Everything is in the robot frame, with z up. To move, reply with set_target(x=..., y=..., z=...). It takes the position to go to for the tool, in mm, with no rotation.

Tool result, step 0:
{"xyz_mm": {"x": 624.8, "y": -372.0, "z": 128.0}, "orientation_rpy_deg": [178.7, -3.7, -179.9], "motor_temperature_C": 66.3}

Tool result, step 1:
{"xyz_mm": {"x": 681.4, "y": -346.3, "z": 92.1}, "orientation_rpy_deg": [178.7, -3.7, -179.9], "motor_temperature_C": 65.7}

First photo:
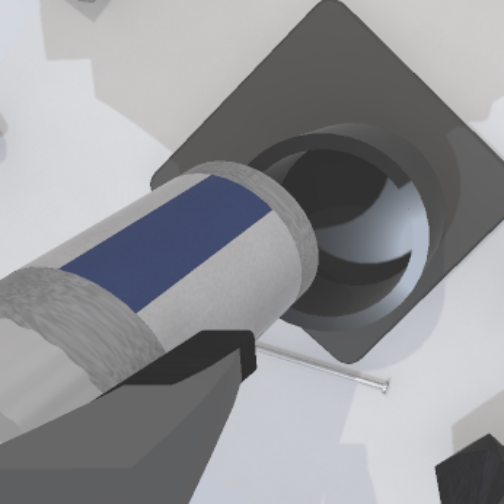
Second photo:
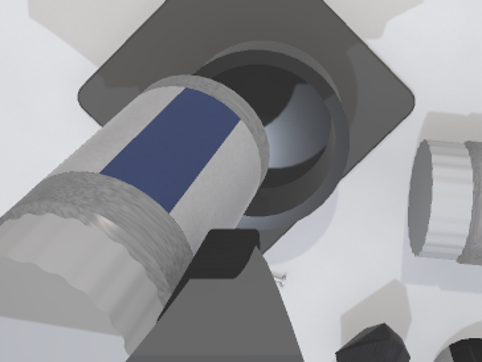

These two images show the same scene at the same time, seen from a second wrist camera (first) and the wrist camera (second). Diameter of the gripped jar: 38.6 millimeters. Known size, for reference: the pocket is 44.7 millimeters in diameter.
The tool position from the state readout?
{"x": 681.4, "y": -346.3, "z": 92.1}
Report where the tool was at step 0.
{"x": 624.8, "y": -372.0, "z": 128.0}
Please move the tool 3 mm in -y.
set_target(x=681.4, y=-349.3, z=92.1)
